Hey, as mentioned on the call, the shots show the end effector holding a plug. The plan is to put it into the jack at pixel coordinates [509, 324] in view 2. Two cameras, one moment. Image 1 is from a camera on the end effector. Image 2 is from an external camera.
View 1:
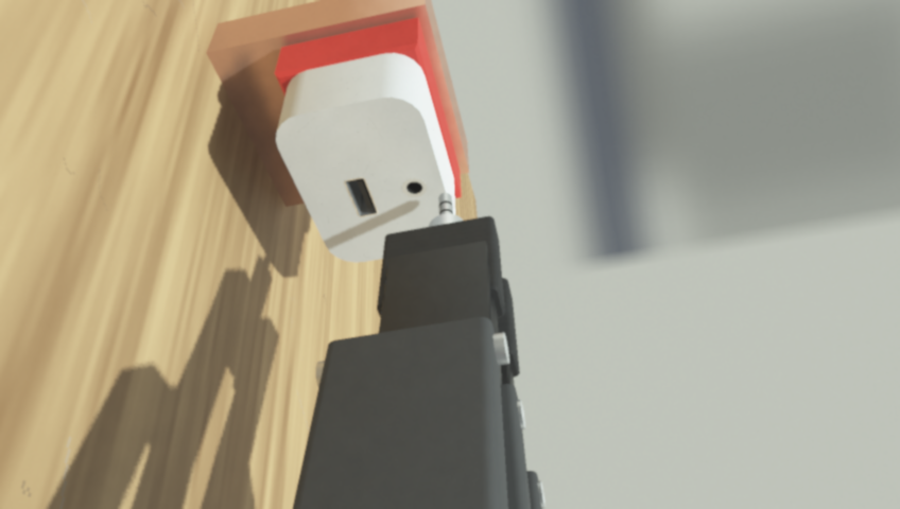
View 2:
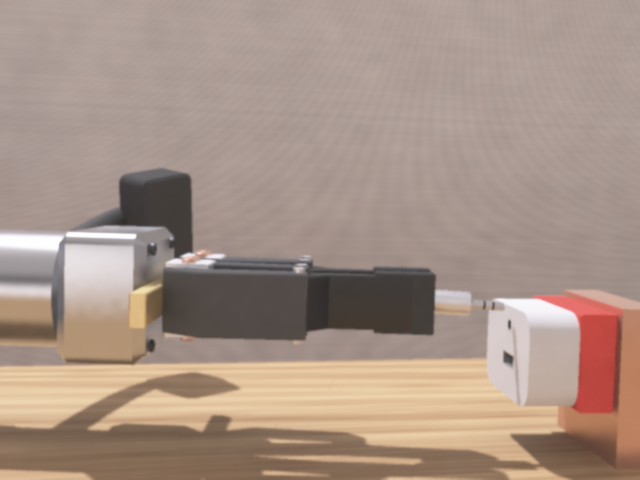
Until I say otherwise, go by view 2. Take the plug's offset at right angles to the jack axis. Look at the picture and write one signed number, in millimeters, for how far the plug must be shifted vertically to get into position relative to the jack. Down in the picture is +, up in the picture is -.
+7 mm

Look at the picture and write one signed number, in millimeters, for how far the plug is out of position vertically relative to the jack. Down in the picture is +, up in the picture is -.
-7 mm

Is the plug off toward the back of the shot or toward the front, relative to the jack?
Toward the front

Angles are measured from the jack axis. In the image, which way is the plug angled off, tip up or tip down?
Tip down

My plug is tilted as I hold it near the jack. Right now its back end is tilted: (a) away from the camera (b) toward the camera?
a

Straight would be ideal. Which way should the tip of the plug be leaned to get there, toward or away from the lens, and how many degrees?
Away from the lens, 7°

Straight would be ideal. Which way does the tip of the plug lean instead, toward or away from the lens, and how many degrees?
Toward the lens, 7°
